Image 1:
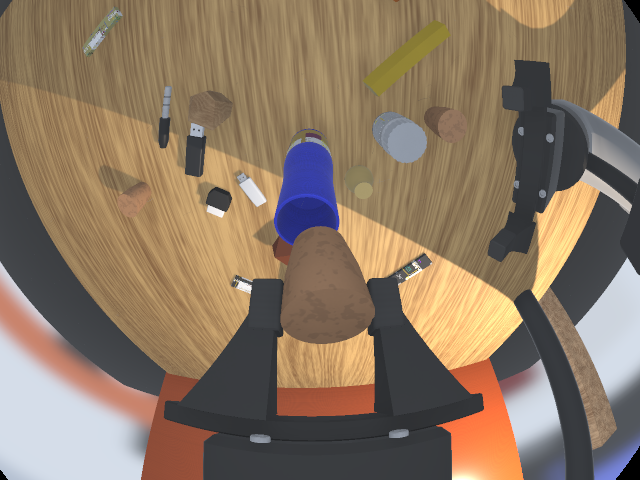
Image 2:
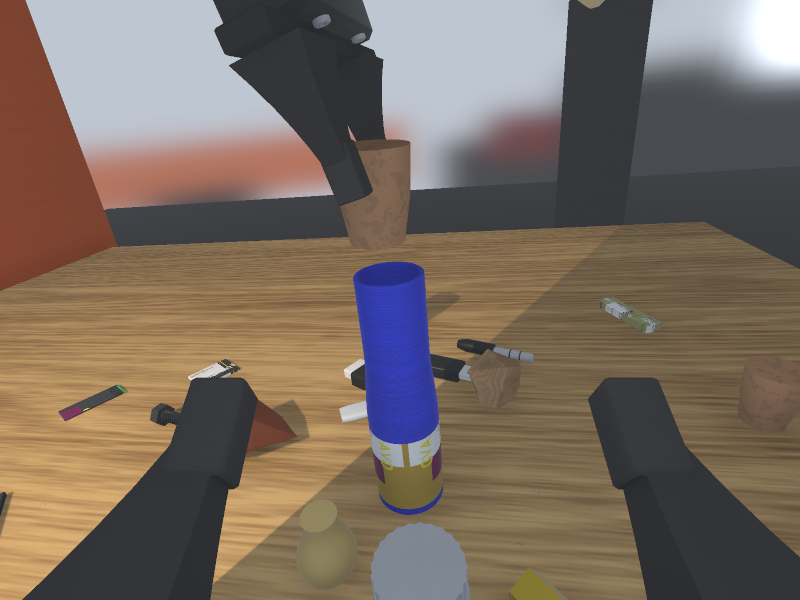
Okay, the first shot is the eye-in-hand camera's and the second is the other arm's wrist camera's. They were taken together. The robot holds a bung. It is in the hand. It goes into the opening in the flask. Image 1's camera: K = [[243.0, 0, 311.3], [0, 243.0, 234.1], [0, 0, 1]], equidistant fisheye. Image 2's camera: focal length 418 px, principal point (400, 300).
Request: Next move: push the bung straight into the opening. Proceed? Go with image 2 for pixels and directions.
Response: Not yet. Swing the bung's tail end 4 deg to the far side, pivoting on its leading end. Move the bung 2.8 mm right and 4.6 mm to the far side. Then guide it straight in.
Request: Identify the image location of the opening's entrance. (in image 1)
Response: (306, 223)
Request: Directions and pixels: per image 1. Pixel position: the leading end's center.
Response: (319, 248)
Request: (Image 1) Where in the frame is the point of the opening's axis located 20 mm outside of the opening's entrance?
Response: (305, 253)
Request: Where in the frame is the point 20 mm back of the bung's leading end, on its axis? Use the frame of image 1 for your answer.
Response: (323, 285)
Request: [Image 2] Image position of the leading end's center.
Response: (377, 240)
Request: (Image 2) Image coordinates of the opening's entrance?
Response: (388, 273)
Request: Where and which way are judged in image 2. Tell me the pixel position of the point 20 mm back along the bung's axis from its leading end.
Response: (373, 187)
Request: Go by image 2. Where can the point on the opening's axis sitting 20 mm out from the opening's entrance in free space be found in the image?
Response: (383, 224)
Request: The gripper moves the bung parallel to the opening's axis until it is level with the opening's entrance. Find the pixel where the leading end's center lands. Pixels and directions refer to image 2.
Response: (382, 277)
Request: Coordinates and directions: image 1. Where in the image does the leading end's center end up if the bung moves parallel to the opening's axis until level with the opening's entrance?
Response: (318, 226)
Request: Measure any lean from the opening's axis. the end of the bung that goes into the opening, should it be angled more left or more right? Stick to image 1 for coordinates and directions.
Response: right
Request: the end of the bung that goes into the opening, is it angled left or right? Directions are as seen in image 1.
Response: left
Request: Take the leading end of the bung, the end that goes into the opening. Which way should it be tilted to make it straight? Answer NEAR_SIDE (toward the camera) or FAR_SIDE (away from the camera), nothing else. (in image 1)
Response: NEAR_SIDE
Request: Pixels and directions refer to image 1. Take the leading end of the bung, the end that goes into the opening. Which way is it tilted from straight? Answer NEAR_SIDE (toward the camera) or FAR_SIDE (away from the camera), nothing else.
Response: FAR_SIDE
